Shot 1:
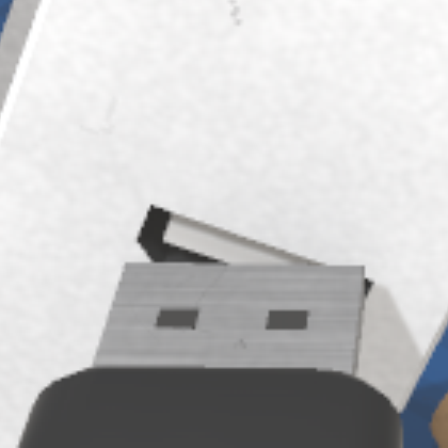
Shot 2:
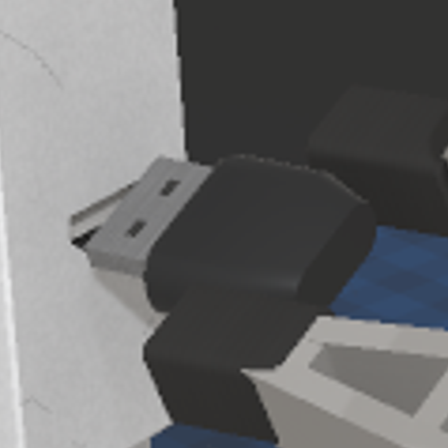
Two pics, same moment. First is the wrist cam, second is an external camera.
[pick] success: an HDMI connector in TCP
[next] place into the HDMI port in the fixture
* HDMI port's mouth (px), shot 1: (250, 272)
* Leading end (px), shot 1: (247, 289)
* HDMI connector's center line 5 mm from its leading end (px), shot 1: (232, 360)
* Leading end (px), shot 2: (125, 216)
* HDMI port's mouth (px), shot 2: (114, 214)
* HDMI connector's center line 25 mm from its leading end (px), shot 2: (323, 260)
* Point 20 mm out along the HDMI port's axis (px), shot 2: (268, 245)
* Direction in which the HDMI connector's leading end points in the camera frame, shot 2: [-0.88, -0.10, 0.46]
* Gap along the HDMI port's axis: 1.4 mm
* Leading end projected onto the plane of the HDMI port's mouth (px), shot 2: (115, 214)
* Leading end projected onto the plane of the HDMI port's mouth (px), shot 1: (251, 272)

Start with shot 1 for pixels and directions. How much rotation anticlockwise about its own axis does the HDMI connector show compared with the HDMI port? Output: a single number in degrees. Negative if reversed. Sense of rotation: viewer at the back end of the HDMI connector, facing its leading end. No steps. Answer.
22

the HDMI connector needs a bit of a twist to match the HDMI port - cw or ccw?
cw

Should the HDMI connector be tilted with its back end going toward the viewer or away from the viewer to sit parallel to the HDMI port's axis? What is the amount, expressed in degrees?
Toward, 2°
